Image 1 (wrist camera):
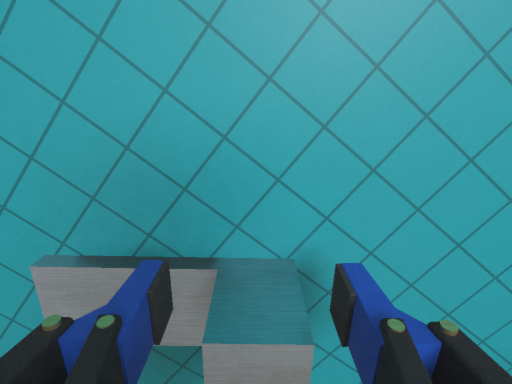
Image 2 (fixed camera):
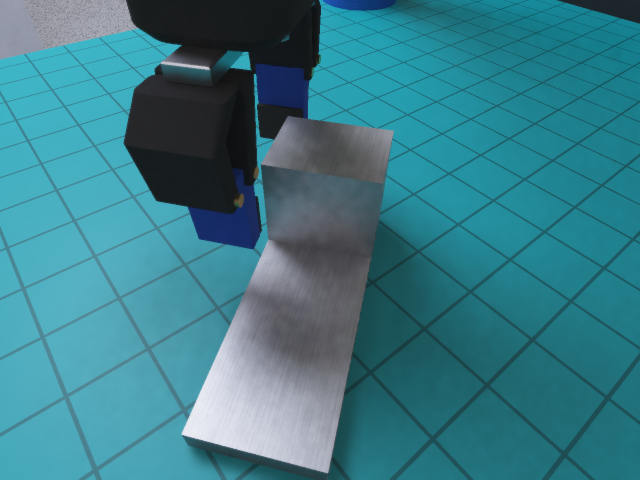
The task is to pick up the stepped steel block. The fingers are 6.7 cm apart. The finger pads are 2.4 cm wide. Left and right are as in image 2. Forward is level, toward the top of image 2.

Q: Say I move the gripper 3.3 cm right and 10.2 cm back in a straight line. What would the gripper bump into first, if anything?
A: The stepped steel block
